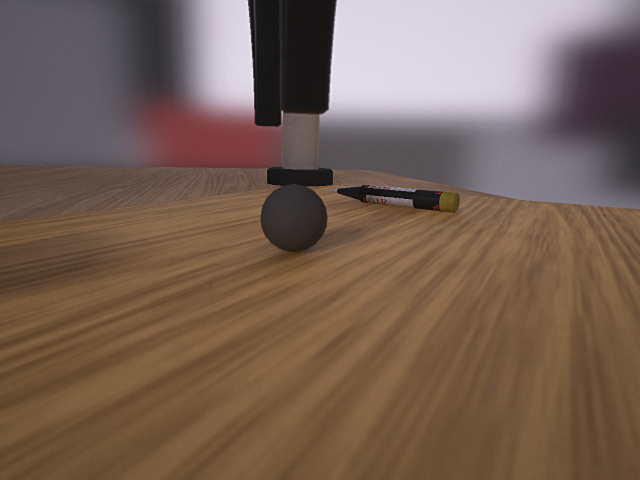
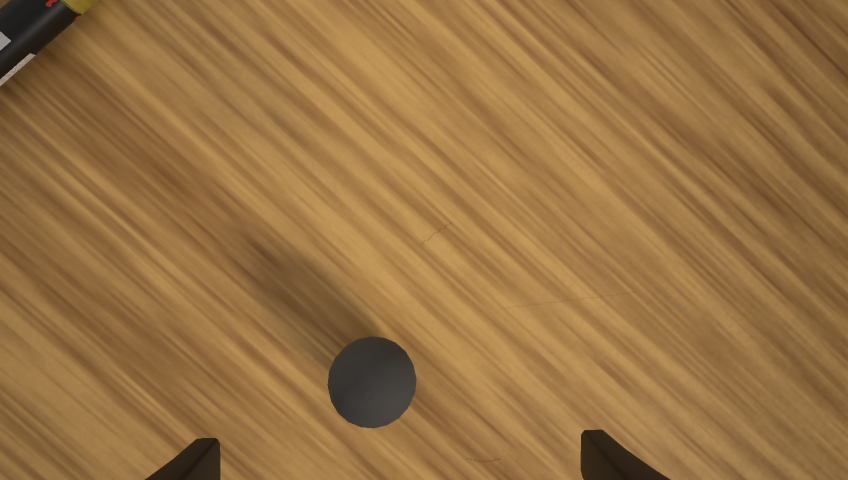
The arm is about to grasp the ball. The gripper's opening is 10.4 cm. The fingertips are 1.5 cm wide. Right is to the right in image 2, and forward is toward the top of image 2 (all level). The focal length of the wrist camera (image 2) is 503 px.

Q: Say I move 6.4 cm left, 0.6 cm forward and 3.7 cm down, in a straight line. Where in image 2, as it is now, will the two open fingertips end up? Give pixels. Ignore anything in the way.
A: (73, 398) and (370, 393)

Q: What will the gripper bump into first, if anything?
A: The ball
